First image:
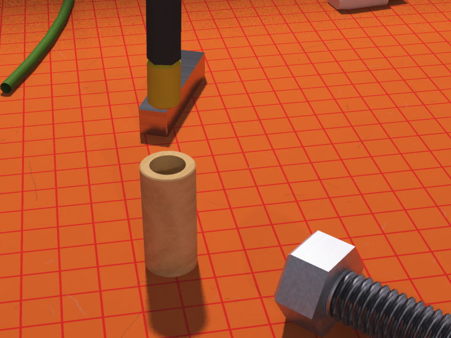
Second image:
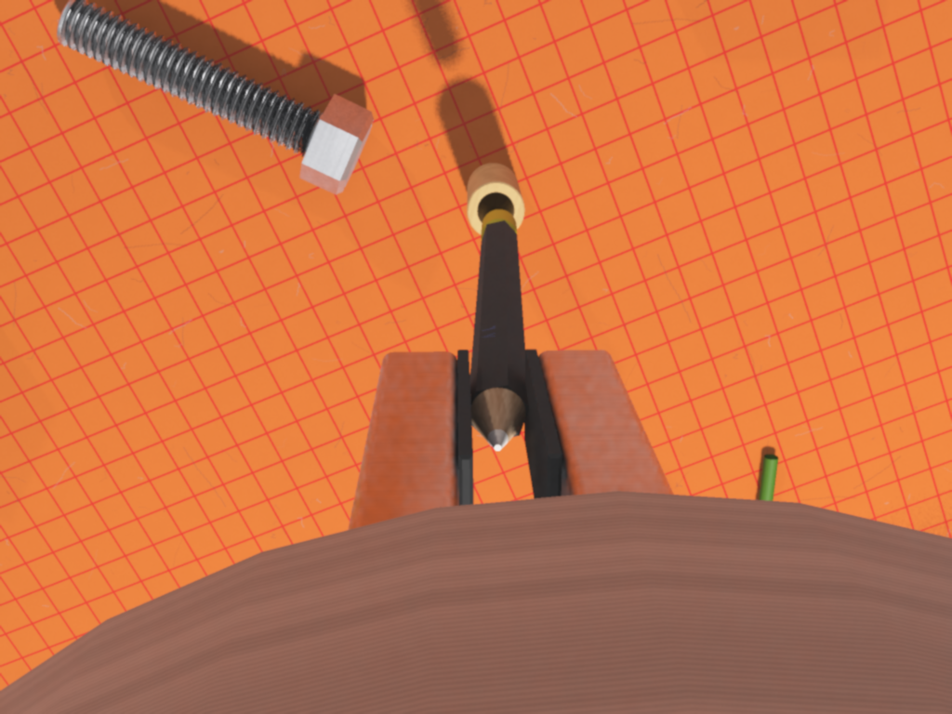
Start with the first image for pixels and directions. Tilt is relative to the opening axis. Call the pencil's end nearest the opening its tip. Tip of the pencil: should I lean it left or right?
Right.
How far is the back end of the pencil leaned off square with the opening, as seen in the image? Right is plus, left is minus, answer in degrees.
2°
